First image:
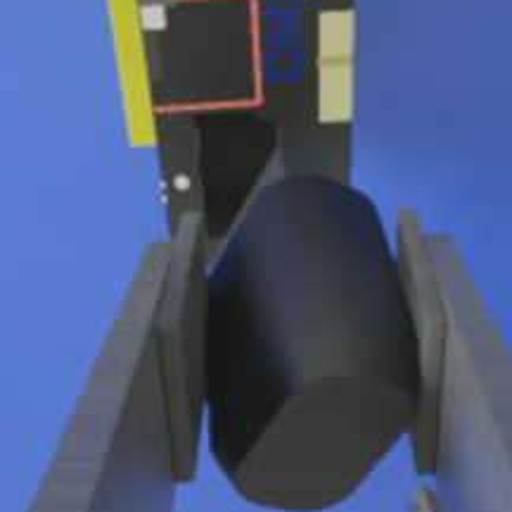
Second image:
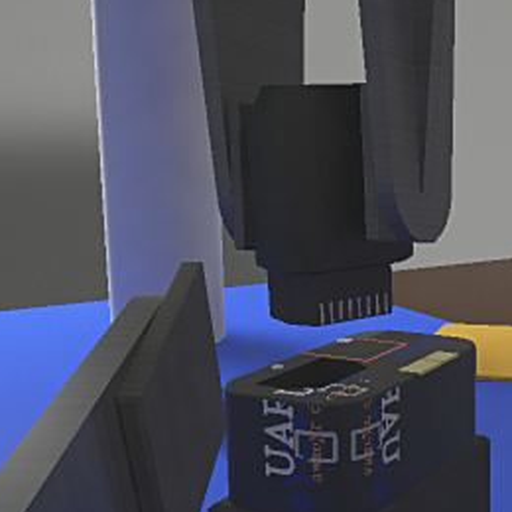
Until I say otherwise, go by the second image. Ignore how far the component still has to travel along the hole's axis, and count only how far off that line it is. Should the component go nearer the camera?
No
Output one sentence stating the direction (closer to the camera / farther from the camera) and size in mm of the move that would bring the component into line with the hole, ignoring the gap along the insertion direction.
Move it 2.7 mm farther from the camera.
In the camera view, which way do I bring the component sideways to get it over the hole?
To the left
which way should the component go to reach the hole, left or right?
left
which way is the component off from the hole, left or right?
right
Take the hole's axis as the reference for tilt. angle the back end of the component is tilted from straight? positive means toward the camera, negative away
+2°
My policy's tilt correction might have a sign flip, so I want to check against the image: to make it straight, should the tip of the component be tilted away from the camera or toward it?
The tip should be tilted toward the camera.
